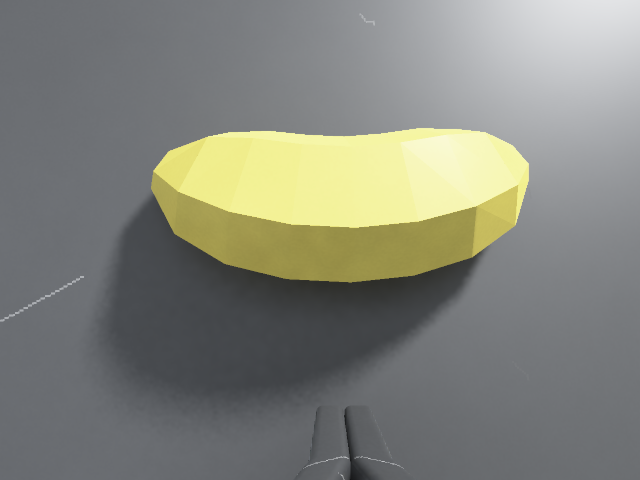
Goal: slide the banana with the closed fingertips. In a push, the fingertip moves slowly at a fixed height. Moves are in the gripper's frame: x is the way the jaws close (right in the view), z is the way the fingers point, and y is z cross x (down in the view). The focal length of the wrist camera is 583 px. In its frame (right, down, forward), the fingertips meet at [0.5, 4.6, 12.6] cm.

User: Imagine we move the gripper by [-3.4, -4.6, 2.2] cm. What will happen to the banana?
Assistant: It slides, and turns clockwise by about 20° (seen from above).
